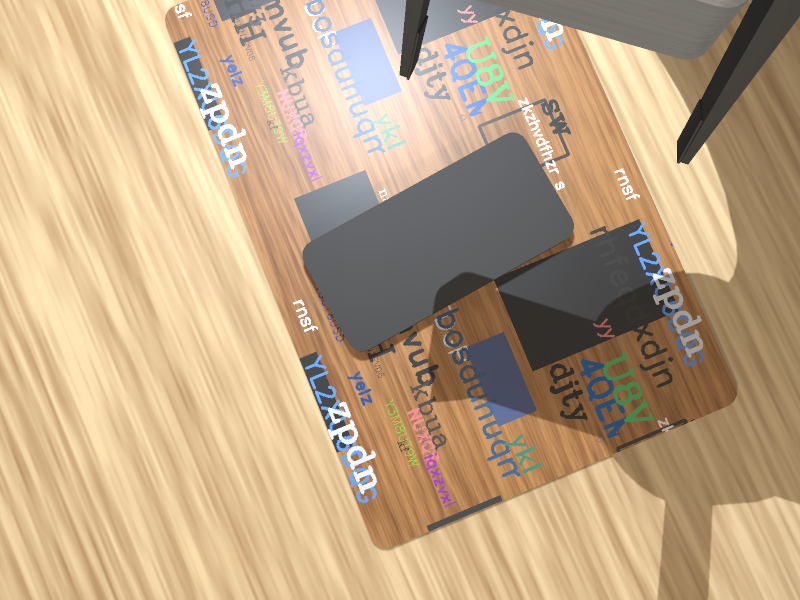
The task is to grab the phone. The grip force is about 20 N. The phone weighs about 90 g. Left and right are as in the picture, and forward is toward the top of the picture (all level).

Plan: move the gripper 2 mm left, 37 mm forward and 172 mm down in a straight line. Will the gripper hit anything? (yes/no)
no
